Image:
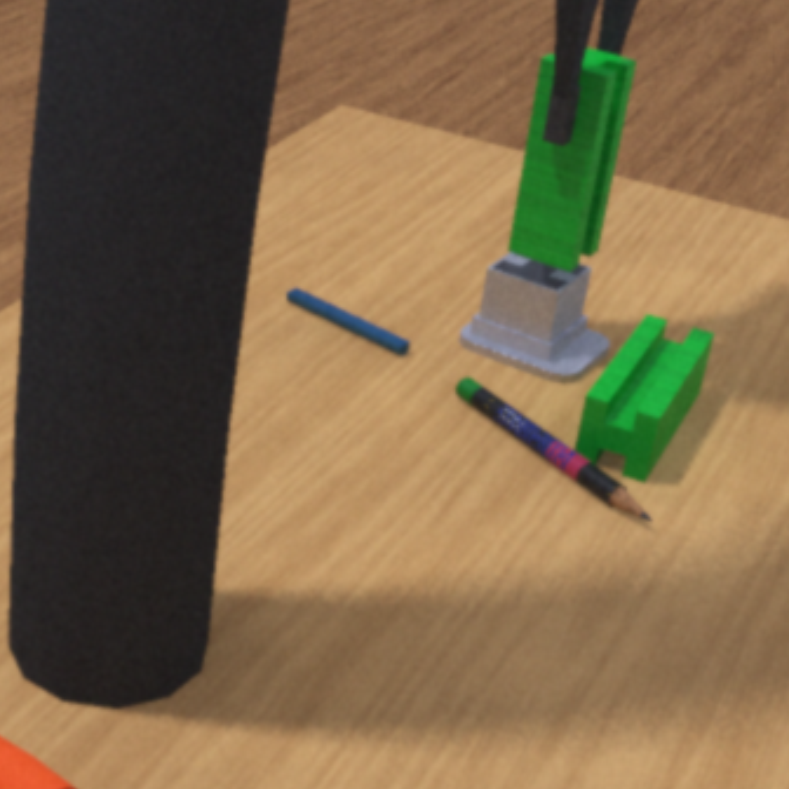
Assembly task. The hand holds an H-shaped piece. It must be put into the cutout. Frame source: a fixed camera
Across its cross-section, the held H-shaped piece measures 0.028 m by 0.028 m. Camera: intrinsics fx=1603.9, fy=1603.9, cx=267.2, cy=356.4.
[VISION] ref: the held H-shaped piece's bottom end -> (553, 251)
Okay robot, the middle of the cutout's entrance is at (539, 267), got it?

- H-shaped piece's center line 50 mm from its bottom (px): (574, 137)
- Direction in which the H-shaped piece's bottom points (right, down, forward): [-0.09, 0.88, 0.48]
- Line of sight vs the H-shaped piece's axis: 67°
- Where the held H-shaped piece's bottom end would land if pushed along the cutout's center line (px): (549, 270)

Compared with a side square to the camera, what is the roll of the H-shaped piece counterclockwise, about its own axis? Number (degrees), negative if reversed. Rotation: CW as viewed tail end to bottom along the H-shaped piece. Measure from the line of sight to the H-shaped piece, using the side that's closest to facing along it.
-21

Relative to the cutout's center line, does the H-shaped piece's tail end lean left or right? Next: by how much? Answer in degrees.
0°

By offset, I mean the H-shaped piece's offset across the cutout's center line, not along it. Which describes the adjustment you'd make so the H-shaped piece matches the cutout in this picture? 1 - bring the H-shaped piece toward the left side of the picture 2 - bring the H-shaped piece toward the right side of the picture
1

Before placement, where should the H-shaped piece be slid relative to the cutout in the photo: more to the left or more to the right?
It should be slid more to the left.

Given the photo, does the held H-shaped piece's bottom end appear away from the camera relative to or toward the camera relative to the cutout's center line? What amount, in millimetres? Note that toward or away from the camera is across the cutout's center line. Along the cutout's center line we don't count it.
Unclear from this view: somewhere between 7.0 mm toward and 3.0 mm away. A closer look or another angle would help.
